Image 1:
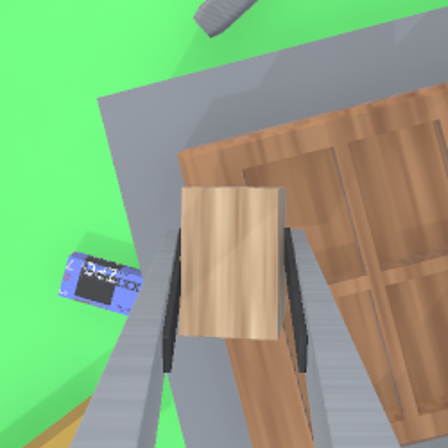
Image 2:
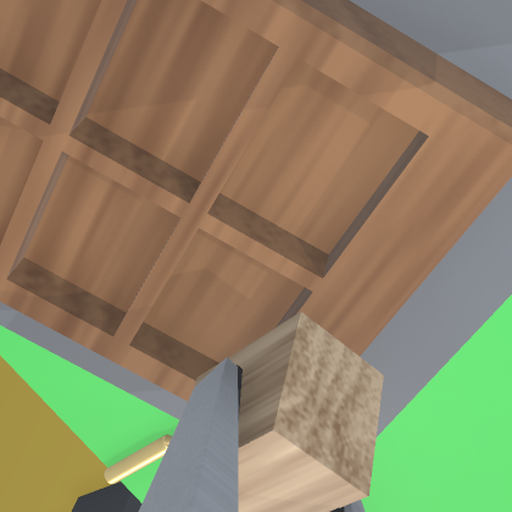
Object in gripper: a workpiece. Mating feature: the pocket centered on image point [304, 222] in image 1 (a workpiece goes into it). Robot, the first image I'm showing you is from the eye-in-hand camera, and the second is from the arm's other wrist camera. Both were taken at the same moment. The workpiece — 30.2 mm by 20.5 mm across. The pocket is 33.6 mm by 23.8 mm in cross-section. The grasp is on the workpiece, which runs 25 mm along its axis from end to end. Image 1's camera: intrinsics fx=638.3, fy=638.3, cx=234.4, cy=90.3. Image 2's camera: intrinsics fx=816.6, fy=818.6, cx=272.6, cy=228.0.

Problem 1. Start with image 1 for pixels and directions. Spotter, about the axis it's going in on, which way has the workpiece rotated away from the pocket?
Clockwise

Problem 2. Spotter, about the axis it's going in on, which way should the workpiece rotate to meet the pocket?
Counterclockwise

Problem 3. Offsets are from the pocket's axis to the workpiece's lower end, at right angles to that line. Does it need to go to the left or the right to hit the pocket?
right

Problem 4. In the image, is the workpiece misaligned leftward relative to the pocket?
Yes

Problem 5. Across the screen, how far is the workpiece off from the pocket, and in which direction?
15.2 mm to the left

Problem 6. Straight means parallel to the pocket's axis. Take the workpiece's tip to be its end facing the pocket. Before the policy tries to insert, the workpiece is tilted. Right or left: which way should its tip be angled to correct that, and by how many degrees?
Left, 6 degrees

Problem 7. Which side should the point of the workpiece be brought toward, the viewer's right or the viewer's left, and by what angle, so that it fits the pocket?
The viewer's left, 6°

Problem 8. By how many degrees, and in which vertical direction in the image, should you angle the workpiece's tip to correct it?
7° up

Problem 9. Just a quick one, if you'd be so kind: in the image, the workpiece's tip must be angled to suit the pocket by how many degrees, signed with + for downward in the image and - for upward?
-7°

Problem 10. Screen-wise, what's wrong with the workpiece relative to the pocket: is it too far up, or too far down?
It's too far down on the screen.
